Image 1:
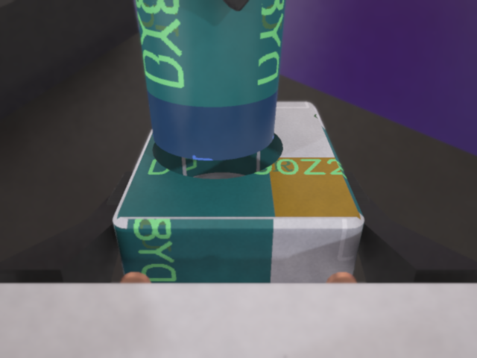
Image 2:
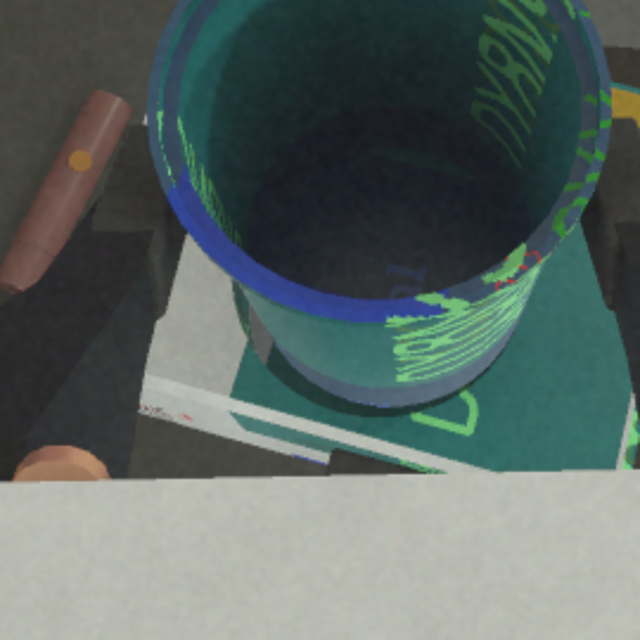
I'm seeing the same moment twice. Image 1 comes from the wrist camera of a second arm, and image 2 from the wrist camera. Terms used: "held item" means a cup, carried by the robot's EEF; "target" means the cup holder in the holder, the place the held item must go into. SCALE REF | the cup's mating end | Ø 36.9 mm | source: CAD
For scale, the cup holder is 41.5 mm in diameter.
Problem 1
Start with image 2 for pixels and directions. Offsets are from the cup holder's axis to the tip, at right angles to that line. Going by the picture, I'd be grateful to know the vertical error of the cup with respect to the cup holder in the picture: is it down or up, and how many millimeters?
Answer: Down, 1.6 mm

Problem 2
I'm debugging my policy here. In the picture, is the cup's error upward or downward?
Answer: Downward

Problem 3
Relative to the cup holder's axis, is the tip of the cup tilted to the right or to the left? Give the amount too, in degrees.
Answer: Right, 1°

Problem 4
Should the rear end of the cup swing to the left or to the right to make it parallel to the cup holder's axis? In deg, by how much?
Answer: Right, 1°

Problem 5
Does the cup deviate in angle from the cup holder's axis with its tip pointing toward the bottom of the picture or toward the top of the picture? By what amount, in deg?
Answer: Down, 1°

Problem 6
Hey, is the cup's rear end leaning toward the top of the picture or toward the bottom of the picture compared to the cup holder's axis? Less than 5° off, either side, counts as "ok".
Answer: ok
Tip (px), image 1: (213, 132)
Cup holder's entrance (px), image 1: (218, 144)
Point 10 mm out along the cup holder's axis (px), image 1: (217, 115)
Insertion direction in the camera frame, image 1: [0.00, 0.85, 0.53]
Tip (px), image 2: (390, 270)
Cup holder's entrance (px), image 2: (379, 268)
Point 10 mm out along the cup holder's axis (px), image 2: (378, 249)
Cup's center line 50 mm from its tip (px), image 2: (381, 135)
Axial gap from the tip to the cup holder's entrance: 5.3 mm
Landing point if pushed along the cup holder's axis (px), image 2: (390, 279)
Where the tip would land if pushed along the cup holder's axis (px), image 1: (214, 147)
